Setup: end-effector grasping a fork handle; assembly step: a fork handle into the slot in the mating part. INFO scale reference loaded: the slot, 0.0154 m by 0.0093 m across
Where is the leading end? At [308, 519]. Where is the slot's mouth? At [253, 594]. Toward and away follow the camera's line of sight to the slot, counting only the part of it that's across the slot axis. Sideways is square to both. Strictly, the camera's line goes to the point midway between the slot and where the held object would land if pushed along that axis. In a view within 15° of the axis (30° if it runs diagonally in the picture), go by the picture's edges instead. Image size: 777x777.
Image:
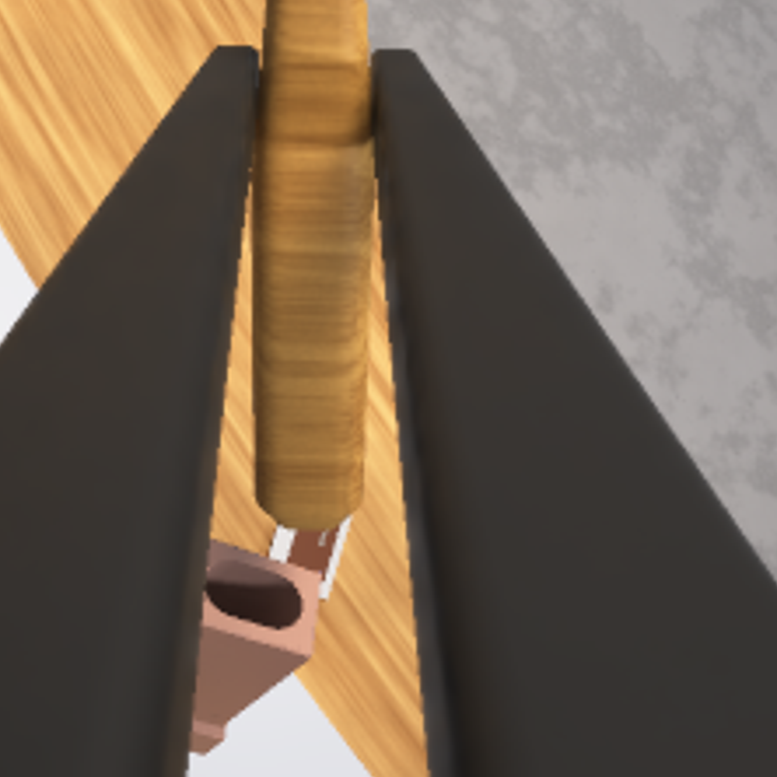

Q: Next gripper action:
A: Tilt the fork handle's tail end 32 degrees right and 4 degrees toward the camera, pivoting on its leading end. Shift the fork handle 2.2 mm right and 1.7 mm toward the camera. Then guide it straight in.
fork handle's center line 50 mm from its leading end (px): [312, 185]
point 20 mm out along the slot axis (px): [312, 538]
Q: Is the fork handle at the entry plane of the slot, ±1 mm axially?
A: no
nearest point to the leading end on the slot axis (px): [313, 537]
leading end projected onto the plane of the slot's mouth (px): [249, 577]
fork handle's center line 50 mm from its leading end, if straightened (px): [503, 317]
